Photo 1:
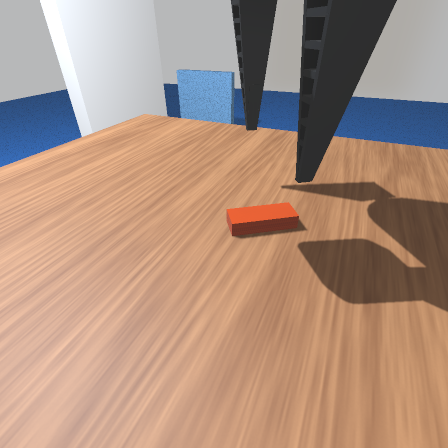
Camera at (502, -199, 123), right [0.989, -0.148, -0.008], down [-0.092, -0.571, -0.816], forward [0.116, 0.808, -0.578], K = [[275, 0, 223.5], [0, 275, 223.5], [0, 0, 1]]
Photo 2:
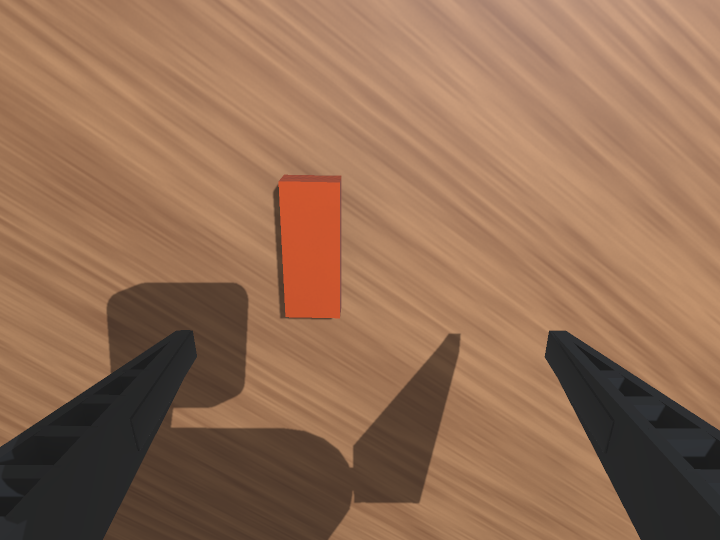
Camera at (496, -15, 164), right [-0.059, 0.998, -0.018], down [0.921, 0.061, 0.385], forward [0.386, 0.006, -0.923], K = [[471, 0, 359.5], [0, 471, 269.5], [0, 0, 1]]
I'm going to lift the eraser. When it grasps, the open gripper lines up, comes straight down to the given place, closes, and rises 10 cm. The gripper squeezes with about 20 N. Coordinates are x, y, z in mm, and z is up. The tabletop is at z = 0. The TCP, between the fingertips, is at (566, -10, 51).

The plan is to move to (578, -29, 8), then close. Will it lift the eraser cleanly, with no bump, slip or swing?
Yes
